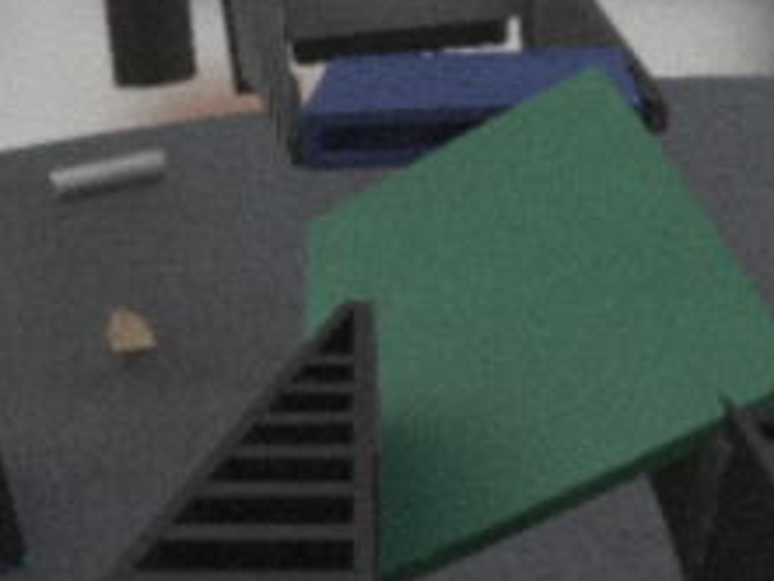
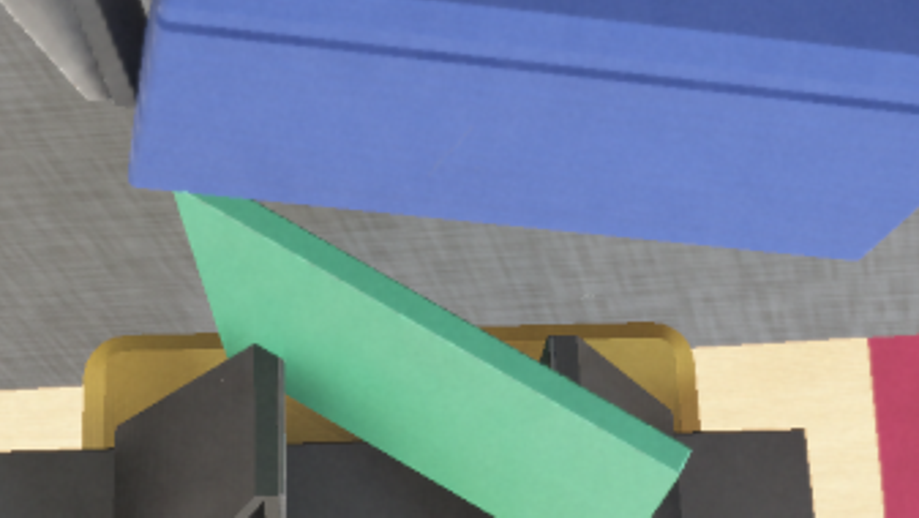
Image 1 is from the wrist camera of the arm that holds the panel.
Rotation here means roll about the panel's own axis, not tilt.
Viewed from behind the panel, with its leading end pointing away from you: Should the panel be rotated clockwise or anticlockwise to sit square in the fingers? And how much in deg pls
32° clockwise
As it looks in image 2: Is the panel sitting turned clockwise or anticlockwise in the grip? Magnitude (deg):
32° clockwise
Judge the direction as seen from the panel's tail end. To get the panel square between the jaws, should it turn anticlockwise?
No
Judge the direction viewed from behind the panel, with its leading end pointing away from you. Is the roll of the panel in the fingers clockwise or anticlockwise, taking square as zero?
Anticlockwise
